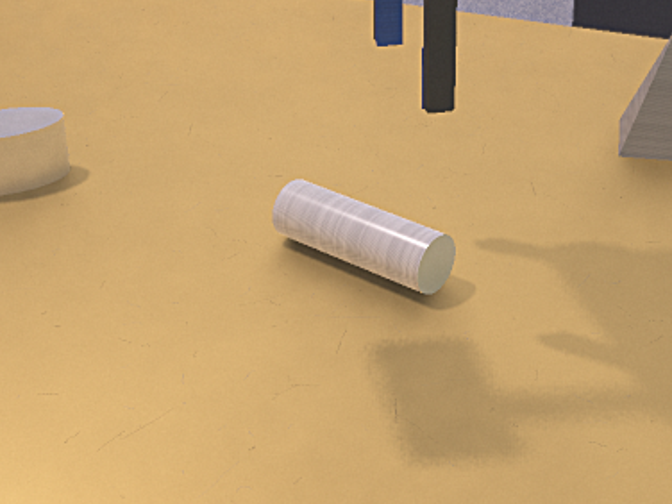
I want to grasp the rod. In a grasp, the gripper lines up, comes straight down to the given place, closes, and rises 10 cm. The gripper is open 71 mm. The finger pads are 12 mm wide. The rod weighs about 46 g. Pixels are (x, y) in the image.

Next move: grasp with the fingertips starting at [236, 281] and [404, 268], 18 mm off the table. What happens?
A finger hits the rod on the way in.
